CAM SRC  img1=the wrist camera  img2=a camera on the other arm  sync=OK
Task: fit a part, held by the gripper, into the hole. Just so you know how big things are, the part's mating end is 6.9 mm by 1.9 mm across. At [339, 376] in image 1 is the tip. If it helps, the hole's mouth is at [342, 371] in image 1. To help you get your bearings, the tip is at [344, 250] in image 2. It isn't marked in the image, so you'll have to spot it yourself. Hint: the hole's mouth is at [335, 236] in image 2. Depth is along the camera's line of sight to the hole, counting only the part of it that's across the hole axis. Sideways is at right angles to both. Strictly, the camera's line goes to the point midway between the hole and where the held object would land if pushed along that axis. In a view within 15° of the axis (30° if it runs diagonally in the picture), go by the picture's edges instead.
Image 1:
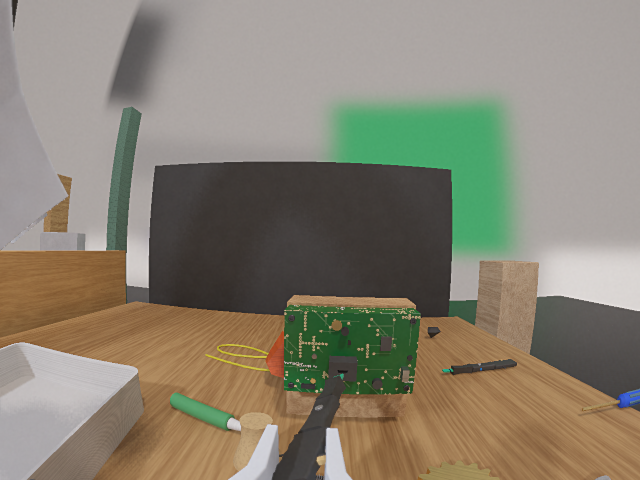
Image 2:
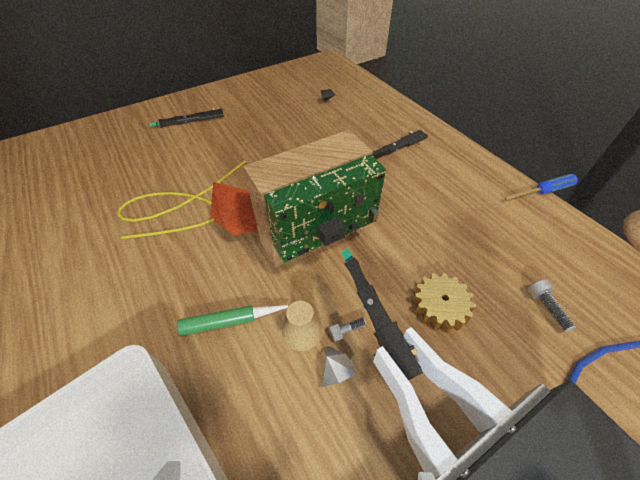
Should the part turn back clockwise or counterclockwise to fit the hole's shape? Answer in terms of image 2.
clockwise

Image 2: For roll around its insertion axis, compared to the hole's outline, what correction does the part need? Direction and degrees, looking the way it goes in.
Clockwise 27°

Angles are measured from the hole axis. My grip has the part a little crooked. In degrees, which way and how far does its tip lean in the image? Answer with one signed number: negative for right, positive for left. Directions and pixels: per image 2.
-8°

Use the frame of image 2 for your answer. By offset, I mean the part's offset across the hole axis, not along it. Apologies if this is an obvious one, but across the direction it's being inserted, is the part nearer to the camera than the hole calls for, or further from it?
nearer

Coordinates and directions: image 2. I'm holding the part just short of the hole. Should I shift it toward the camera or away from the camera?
I should shift it away from the camera.
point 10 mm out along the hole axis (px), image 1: [342, 377]
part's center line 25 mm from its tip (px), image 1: [331, 393]
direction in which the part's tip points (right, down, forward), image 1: [0.22, 0.03, 0.97]
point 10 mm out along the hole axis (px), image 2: [341, 245]
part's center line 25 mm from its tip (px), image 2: [358, 275]
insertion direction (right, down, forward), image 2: [-0.49, -0.67, 0.55]
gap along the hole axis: 19.0 mm
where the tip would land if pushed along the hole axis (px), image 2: [332, 234]
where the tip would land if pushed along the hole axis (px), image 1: [339, 365]

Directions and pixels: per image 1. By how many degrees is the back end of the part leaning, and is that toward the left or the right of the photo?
9°, toward the left.

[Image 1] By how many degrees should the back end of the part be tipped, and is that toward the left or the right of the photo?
9°, toward the right.
